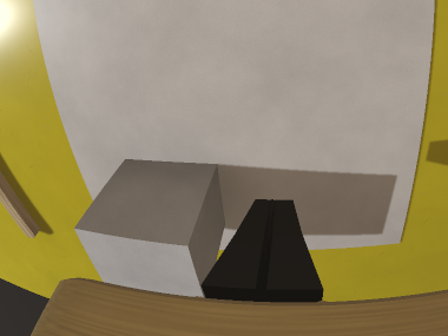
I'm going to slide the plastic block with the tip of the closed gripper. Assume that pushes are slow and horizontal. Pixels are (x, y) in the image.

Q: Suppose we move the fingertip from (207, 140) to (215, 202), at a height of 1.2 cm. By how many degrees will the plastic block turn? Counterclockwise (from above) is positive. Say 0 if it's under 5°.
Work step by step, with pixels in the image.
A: In the image, it goes mostly down.
The center of mass is at (159, 227). Projected to the push's height, it's at (170, 203).
The push's line passes right of the center of mass.
Pushing down, right of the center of mass, turns it clockwise.
Answer: -17
